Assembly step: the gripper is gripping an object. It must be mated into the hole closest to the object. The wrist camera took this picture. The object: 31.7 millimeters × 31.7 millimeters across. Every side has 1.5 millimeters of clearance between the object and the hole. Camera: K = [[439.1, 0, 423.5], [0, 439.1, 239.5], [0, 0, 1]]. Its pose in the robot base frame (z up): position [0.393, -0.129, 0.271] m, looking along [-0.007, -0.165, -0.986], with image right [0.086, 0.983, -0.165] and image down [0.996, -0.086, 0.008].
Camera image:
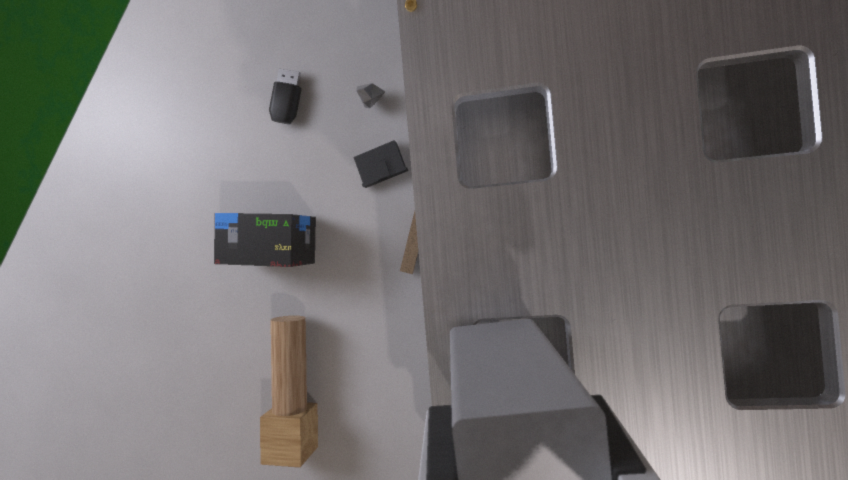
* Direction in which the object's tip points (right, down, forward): [0.05, -0.08, 1.00]
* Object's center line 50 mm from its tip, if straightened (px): [496, 420]
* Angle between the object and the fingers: 10 degrees

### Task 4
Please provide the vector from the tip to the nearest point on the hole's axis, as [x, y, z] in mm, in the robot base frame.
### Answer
[1.6, 9.7, 0.0]

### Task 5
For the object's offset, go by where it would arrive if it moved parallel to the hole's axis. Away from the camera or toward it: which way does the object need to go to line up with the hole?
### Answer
away

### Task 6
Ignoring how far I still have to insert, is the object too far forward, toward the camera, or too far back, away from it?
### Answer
It's too far forward.

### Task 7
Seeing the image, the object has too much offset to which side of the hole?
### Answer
The left

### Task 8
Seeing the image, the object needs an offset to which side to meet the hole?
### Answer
The right
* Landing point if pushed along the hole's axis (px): [496, 362]

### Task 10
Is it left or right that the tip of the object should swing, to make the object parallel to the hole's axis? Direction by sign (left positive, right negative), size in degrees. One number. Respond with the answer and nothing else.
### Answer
-6

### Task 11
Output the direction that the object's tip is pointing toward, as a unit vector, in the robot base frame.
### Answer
[-0.08, -0.11, -0.99]
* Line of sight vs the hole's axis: 16 degrees

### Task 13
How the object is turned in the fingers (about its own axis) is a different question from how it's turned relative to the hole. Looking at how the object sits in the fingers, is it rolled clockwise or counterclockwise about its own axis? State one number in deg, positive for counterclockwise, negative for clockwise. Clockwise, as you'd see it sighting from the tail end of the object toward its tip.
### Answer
2

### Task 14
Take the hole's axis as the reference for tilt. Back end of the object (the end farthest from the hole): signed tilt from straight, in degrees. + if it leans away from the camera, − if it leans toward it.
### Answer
5°

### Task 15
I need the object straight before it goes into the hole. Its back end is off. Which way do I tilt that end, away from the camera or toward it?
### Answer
Toward the camera.

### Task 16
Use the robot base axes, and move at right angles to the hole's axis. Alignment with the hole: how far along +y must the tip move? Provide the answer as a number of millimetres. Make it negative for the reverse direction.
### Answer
10
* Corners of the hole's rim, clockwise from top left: [472, 321], [567, 316], [575, 410], [480, 412]
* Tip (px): [496, 364]
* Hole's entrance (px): [523, 365]

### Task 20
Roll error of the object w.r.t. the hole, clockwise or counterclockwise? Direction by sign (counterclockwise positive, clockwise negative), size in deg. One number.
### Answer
2
